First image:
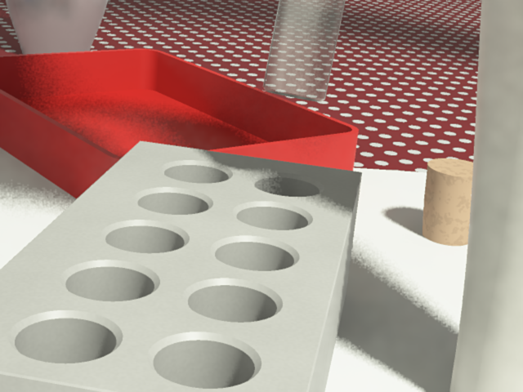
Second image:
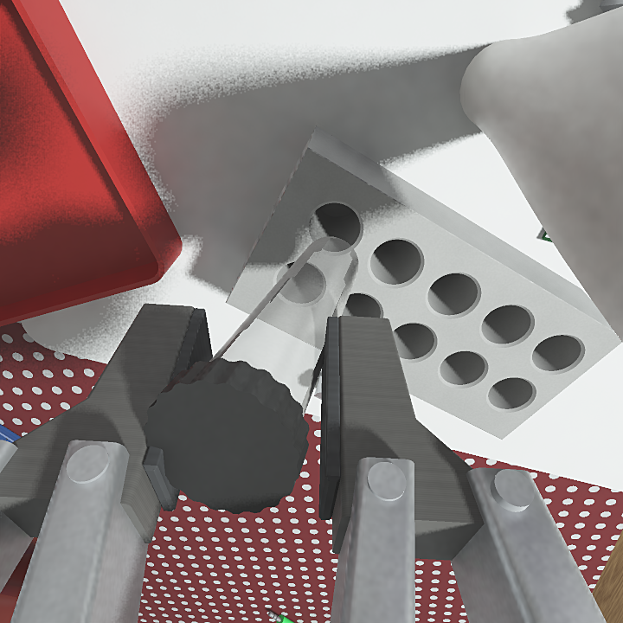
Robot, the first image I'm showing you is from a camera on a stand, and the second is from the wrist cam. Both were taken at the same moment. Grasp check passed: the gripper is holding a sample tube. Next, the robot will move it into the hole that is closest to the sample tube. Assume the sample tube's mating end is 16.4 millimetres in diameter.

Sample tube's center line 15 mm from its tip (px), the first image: (304, 38)
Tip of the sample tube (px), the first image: (293, 96)
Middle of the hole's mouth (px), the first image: (287, 184)
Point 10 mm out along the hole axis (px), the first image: (291, 148)
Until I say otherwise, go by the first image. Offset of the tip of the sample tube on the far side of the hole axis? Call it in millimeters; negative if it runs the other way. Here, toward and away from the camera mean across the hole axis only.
0
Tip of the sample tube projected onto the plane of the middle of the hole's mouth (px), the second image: (333, 232)
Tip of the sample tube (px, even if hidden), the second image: (331, 263)
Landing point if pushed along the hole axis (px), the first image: (283, 184)
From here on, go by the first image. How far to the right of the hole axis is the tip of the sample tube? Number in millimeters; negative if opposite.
-1
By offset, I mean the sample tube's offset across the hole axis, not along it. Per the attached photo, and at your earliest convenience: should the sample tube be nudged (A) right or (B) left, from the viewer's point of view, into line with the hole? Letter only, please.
A
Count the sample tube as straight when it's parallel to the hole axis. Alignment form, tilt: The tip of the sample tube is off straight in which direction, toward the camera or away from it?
The tip is off straight by 11° toward the camera.
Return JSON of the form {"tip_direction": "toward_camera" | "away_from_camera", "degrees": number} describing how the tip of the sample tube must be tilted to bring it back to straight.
{"tip_direction": "away_from_camera", "degrees": 11}
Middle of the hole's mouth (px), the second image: (334, 229)
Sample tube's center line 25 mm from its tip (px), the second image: (313, 293)
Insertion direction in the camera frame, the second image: [0.08, -0.53, 0.84]
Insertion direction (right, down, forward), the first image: [-0.09, 0.94, 0.33]
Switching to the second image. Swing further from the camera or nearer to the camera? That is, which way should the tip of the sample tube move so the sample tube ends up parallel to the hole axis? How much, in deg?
9° nearer
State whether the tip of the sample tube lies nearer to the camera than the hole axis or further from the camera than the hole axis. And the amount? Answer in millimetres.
1 mm further
